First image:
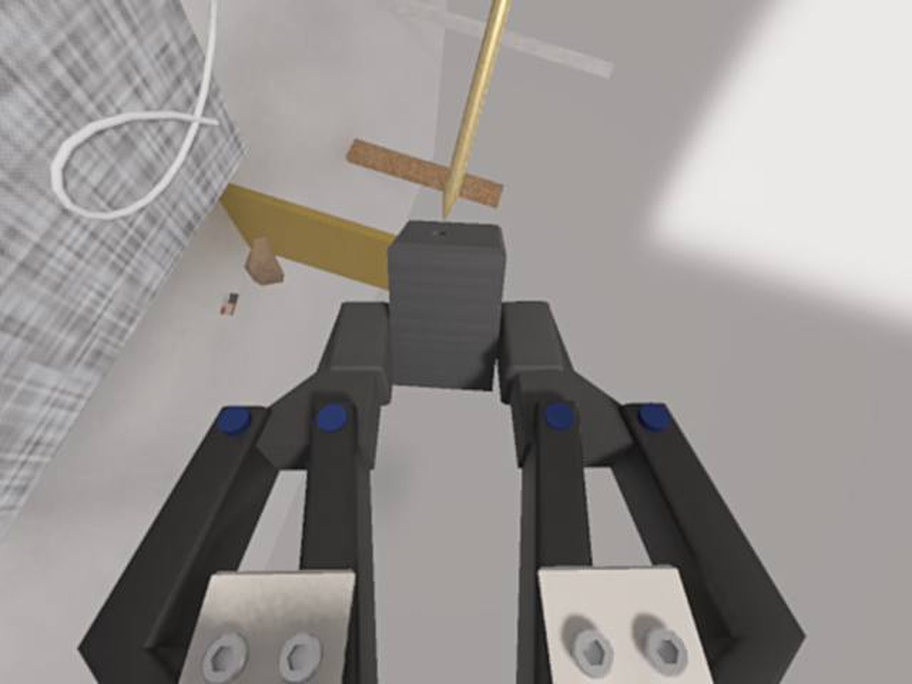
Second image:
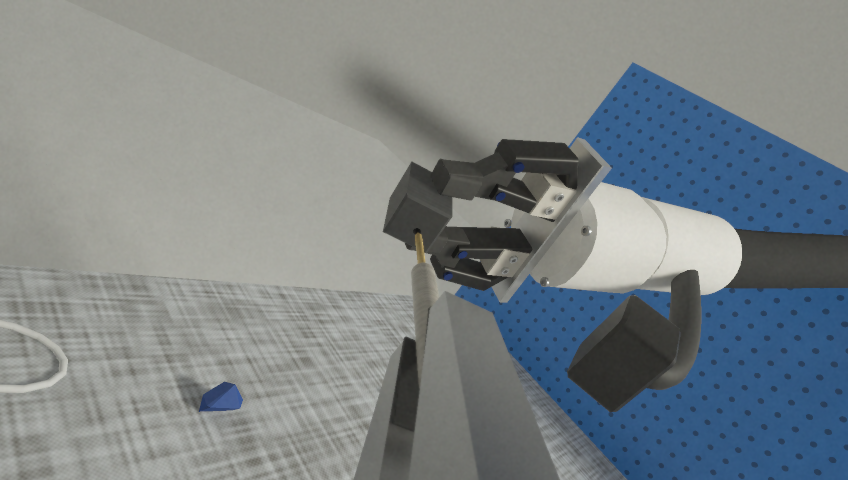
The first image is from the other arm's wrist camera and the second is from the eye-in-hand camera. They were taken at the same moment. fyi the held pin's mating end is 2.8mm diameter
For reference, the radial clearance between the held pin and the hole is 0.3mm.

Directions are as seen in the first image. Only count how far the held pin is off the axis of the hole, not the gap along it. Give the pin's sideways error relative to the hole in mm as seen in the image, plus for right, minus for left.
+1.2 mm
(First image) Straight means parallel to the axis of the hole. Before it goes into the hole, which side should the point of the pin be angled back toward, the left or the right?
It should be angled back toward the right.
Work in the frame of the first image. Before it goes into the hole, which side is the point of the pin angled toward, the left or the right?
It's angled toward the left.
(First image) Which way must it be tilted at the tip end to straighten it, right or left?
right
